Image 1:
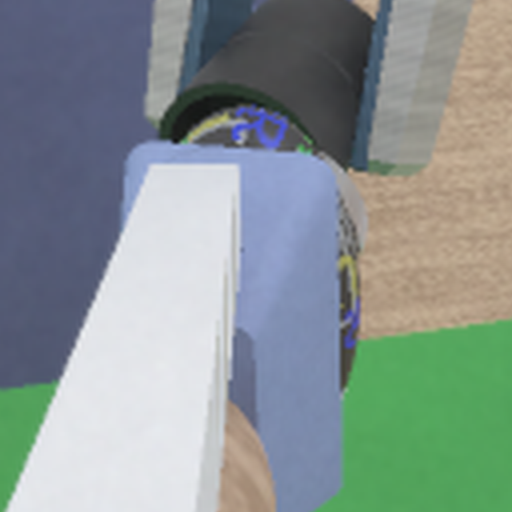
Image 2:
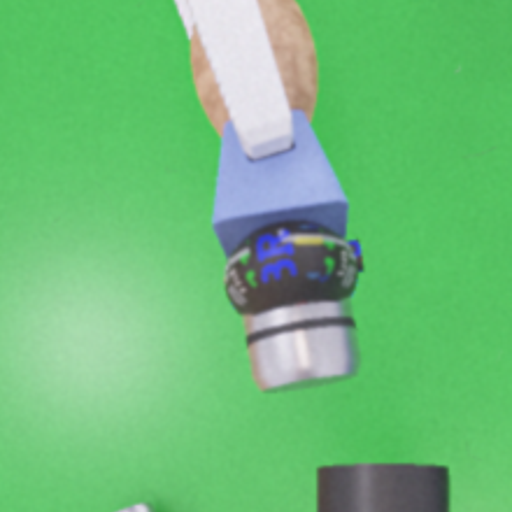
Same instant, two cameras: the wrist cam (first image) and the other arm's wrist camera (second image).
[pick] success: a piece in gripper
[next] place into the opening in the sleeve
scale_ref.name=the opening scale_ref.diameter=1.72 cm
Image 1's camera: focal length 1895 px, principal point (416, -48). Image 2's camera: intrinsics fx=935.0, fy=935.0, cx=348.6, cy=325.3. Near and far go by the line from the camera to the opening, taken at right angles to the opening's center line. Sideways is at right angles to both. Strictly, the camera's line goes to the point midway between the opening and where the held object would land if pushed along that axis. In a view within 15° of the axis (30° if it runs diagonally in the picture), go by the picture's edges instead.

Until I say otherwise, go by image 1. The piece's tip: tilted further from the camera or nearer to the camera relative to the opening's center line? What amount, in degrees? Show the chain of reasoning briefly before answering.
Tip at (289, 206)
20 mm back along its center line: (241, 317)
If it were straight, that would be at (205, 323)
The difference has a component of 23.9 px nearer to the camera
At about 8.08 px/mm, that's 23.9 / 8.08 = 3.0 mm
Its back end leans asin(3.0 / 20) = 9° that way, so its tip points further from the camera
Final answer: Further, 9°
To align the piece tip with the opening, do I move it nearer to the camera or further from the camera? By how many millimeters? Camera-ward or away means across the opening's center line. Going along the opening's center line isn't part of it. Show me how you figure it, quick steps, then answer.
Image 1: tip at (289, 206), opening at (240, 164)
Image 2: tip at (309, 383), opening at (382, 468)
Let g be the gap along the axis, d the offset away from image 1's camera, and s the offset to the right in image 1
s ≈ 6.8 mm
In image 1 it looks 0.3 mm out along the axis: 0.65 g + 0.76 d - 0.02 s = 0.3
In image 2 it looks 12.4 mm out along the axis: 1.0 g - 0.06 d - 0.03 s = 12.4
Solving: g = 12.0 mm, d = -9.7 mm
Final answer: Further, 9.7 mm
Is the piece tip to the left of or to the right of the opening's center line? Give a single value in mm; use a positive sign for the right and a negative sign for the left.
6.8
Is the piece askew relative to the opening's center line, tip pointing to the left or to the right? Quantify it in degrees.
Left, 7°
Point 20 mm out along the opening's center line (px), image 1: (158, 267)
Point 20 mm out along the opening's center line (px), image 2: (381, 338)
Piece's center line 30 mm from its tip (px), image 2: (276, 191)
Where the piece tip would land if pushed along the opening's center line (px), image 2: (309, 465)
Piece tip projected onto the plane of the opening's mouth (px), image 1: (334, 145)
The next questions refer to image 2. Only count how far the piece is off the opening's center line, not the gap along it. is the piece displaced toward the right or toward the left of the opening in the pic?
toward the left
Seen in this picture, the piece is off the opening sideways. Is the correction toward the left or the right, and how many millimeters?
Toward the right, 10.9 mm
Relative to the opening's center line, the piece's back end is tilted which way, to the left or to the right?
Left
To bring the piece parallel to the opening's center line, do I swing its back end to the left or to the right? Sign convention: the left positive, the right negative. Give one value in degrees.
-10
